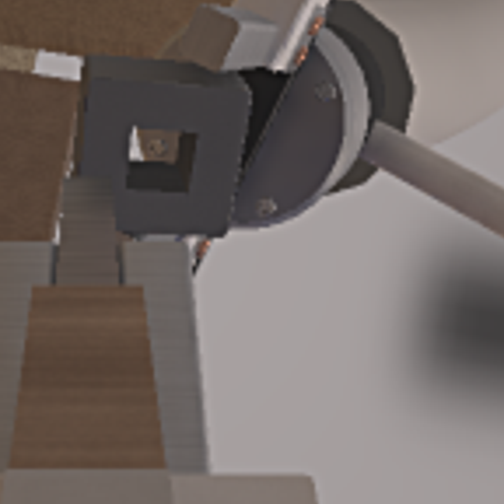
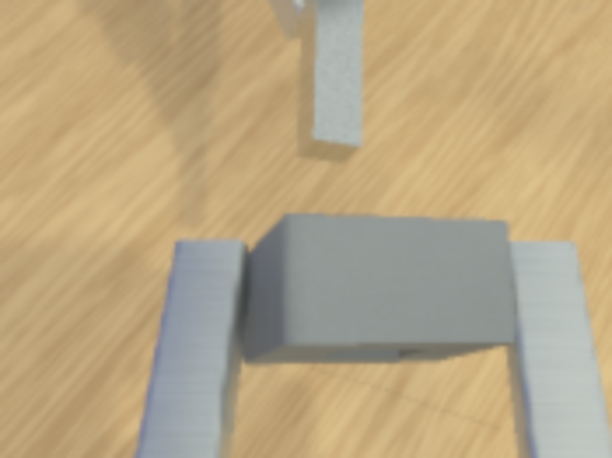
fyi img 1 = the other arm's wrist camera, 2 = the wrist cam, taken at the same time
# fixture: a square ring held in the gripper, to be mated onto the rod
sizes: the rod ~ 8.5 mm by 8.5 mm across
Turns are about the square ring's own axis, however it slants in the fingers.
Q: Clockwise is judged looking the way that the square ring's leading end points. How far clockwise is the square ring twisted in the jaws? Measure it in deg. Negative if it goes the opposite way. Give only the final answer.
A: 18
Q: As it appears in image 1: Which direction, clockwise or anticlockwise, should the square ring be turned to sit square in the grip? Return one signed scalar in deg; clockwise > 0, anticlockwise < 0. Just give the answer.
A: 18
